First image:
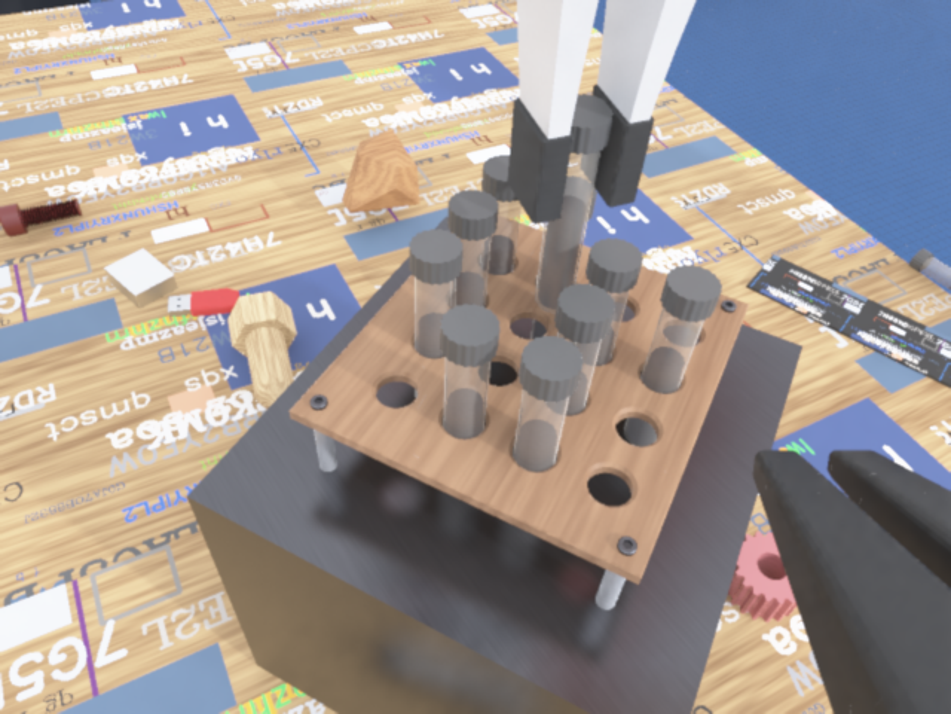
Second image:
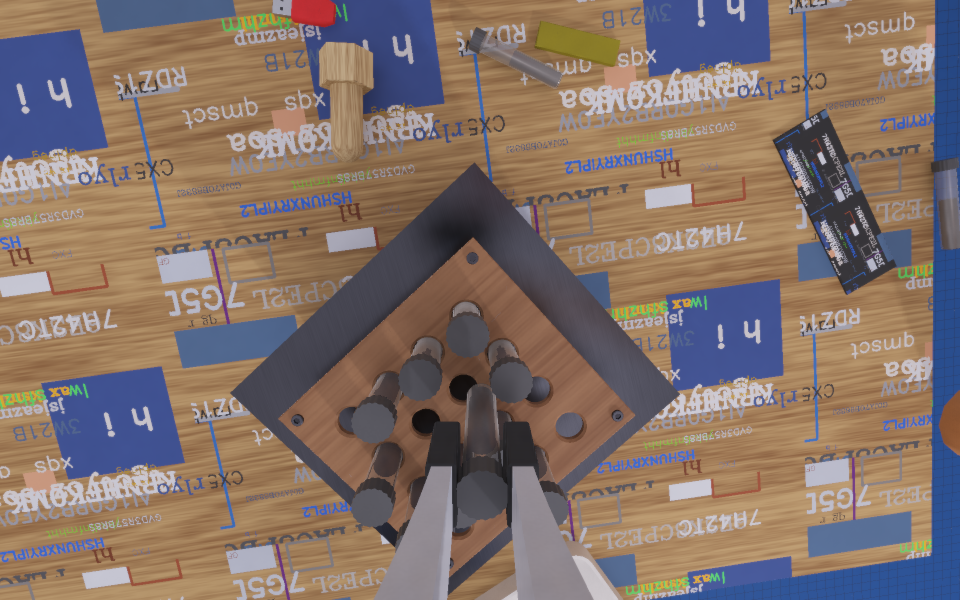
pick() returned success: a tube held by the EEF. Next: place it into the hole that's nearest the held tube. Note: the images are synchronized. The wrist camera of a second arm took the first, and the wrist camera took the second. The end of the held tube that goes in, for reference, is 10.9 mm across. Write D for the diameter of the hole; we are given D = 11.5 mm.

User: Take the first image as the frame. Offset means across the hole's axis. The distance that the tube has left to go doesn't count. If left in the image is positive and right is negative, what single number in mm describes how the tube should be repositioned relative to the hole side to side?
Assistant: +5.8 mm
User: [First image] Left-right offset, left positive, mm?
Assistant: -5.8 mm
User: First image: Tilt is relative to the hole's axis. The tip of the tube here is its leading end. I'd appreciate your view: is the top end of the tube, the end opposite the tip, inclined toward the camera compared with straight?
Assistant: Yes
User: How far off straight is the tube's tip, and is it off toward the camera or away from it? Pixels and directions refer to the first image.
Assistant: 4°, away from the camera
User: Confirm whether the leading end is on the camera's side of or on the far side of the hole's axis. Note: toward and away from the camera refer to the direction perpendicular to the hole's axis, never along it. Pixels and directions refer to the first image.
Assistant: far side
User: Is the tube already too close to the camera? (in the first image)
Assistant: No
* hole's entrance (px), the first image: (529, 323)
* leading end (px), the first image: (553, 300)
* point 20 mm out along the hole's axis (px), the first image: (536, 271)
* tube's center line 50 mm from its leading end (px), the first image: (576, 155)
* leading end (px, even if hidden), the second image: (481, 396)
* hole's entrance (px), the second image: (463, 389)
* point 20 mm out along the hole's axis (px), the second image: (464, 408)
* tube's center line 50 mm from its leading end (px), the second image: (481, 469)
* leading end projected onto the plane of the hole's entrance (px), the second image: (480, 389)
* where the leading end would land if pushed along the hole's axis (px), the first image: (550, 319)
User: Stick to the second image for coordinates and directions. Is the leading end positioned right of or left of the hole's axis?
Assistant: right
